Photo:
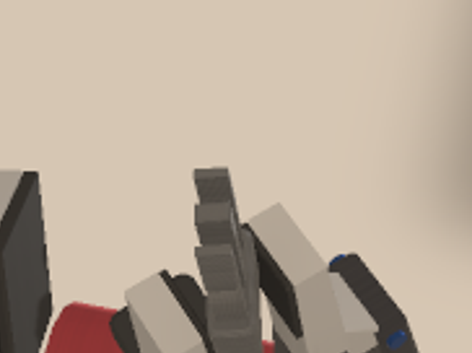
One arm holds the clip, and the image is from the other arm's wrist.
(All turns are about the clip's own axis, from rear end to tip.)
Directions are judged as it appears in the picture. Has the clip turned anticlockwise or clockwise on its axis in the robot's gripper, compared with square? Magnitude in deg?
clockwise, 29°
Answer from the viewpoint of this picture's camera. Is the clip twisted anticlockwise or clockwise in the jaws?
clockwise
